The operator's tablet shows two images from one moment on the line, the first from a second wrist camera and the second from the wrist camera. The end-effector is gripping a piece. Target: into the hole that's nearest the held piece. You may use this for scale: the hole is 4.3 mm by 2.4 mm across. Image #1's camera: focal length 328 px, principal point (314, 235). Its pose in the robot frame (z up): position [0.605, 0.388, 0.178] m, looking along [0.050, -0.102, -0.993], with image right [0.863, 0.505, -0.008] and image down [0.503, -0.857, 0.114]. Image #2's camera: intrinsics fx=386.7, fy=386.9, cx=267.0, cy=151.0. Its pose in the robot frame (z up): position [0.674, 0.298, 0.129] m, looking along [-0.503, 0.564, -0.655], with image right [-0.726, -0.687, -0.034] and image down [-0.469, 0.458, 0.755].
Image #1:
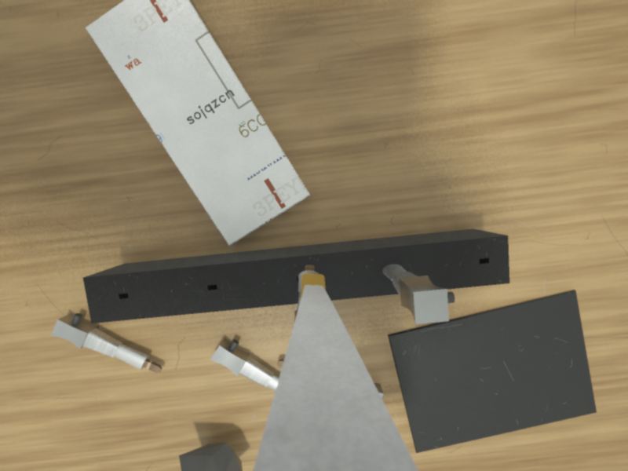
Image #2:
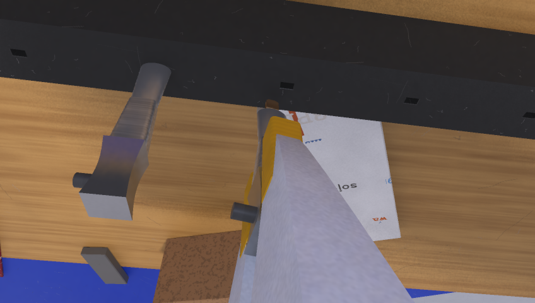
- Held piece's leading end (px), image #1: (309, 266)
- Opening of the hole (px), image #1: (301, 278)
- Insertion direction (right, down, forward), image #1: [0.01, -0.11, 0.99]
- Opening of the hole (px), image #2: (287, 86)
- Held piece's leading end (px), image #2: (271, 101)
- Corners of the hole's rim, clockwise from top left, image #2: (280, 82), (294, 83), (293, 89), (279, 88)
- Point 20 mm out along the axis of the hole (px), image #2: (287, 131)
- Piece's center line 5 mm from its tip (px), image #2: (271, 108)
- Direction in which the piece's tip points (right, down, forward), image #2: [0.00, -0.58, 0.82]
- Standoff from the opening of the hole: 1.6 mm
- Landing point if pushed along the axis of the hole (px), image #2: (271, 98)
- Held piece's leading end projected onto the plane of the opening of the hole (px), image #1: (309, 265)
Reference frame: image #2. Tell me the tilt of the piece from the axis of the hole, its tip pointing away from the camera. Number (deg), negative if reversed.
14
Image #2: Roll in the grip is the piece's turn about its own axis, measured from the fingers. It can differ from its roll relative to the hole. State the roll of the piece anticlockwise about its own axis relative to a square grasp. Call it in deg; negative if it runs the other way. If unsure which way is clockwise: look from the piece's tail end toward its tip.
0
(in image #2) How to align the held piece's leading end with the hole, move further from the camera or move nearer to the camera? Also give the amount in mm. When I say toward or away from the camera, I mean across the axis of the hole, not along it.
Nearer, 5.2 mm
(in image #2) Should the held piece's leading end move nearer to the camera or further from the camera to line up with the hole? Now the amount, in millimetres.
Nearer, 5.2 mm
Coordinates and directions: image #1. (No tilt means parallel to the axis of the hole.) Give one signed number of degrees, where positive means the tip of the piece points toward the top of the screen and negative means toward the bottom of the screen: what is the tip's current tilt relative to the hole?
14
